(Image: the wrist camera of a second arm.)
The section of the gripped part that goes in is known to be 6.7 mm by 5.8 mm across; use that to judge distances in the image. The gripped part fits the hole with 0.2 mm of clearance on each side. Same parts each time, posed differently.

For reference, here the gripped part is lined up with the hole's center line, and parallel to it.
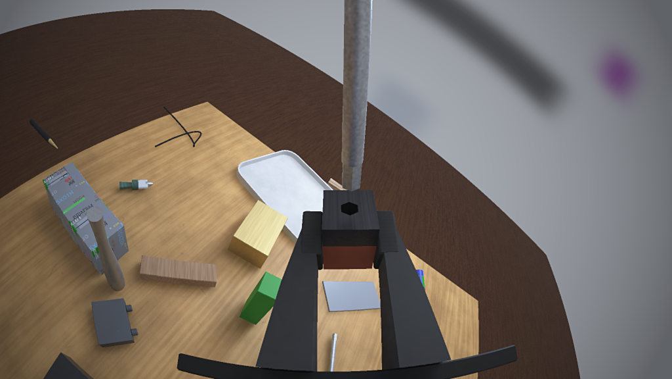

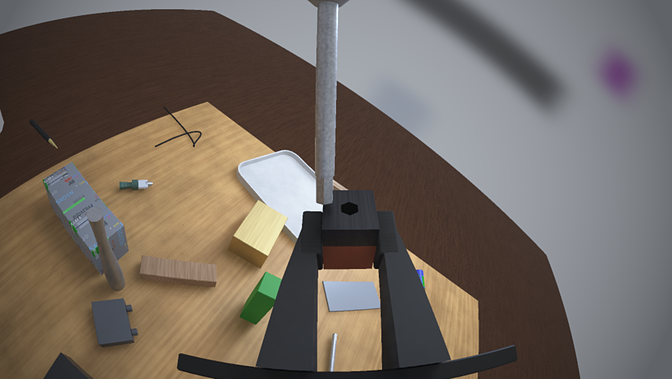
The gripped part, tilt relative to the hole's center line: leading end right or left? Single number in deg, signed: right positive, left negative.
-1
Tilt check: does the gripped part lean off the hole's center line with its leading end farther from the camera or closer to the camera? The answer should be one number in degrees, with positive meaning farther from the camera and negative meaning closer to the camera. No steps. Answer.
-20
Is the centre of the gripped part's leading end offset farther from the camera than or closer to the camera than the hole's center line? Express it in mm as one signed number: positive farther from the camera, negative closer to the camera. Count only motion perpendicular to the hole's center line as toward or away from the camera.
1.0
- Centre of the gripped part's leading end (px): [324, 201]
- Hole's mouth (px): [349, 208]
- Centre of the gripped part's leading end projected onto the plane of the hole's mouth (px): [324, 206]
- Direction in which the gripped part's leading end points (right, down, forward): [-0.02, 0.94, 0.33]

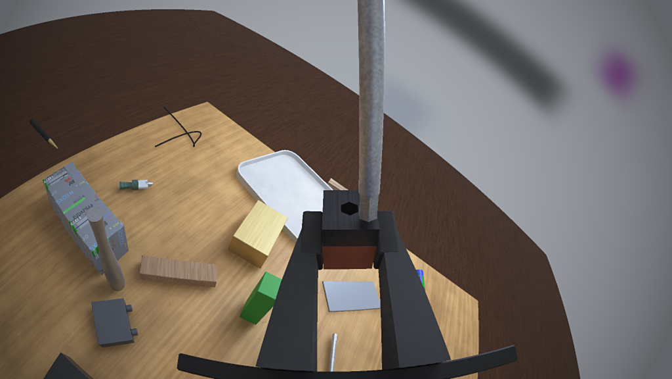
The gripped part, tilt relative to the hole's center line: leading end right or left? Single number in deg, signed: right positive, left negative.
3
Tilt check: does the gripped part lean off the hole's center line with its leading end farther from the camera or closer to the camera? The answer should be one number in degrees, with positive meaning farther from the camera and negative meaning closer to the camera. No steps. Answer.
-7
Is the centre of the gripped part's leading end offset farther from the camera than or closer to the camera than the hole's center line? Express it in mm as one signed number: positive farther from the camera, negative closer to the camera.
-5.2
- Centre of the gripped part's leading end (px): [367, 216]
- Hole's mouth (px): [349, 208]
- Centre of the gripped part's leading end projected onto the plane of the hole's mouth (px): [367, 220]
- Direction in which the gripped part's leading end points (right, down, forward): [0.04, 0.85, 0.53]

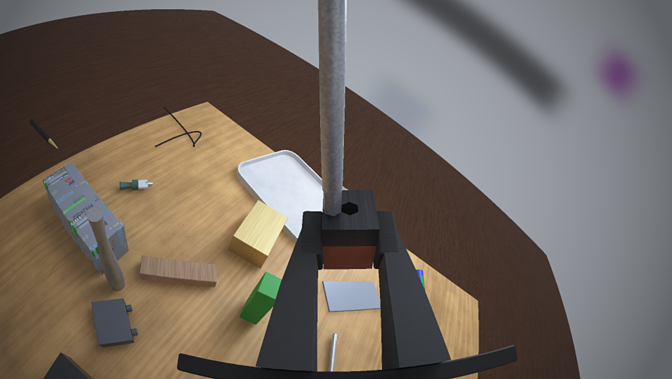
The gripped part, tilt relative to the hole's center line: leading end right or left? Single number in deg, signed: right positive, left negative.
0
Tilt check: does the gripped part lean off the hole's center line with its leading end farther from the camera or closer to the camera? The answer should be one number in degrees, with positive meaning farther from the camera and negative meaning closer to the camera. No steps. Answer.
0
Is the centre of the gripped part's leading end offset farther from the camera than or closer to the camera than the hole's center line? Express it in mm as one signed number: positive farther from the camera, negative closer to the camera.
-1.7
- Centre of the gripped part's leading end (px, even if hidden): [332, 210]
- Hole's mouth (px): [349, 208]
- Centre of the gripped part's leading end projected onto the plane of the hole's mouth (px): [332, 211]
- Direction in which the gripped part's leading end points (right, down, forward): [0.00, 0.77, 0.63]
